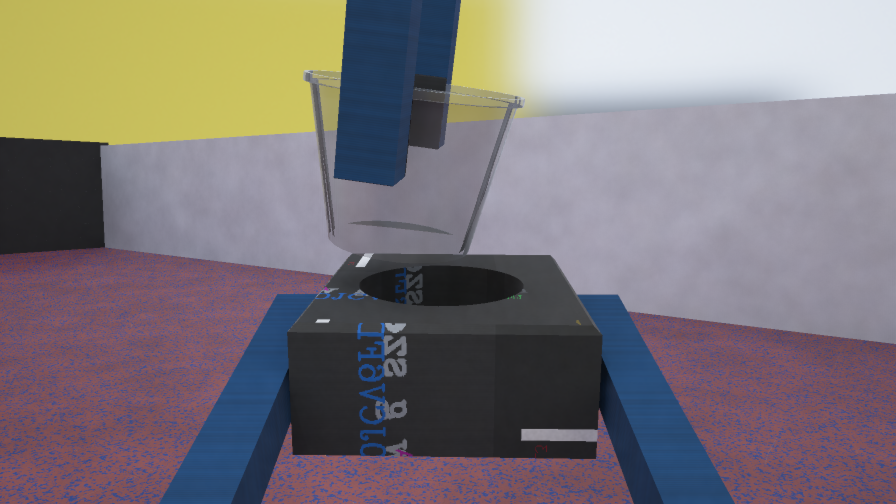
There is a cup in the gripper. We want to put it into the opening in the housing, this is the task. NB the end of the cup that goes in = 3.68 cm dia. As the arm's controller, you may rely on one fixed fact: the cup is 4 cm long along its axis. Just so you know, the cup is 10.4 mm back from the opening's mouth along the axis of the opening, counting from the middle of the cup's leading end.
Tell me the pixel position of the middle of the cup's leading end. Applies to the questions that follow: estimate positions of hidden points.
(399, 241)
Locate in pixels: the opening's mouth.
(441, 283)
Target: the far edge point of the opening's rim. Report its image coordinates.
(439, 265)
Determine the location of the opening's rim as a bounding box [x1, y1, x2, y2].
[359, 265, 523, 306]
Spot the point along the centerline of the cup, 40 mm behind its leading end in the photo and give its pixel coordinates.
(415, 86)
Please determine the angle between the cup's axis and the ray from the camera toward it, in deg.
74°
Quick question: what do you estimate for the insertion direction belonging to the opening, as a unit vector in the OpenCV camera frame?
[-0.01, 0.98, 0.20]
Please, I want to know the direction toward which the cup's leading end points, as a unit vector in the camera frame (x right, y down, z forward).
[-0.12, 0.95, 0.28]
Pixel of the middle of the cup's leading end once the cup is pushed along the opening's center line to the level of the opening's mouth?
(399, 279)
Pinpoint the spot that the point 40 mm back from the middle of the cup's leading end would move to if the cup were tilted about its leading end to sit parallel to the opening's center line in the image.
(397, 84)
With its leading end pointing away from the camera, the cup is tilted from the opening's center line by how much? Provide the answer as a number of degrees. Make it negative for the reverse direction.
5
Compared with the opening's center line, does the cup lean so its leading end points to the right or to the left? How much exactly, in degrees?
left, 7°
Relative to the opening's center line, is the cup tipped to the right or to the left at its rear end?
right
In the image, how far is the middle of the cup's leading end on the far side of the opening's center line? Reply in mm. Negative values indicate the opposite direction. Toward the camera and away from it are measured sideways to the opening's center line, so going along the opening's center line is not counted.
4.0
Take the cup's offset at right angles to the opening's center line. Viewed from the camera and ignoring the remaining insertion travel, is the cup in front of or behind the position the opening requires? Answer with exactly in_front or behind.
behind
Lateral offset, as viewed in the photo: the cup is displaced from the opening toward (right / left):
Left
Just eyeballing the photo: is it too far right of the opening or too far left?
It's too far left.
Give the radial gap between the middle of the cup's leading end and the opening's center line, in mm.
11.8 mm
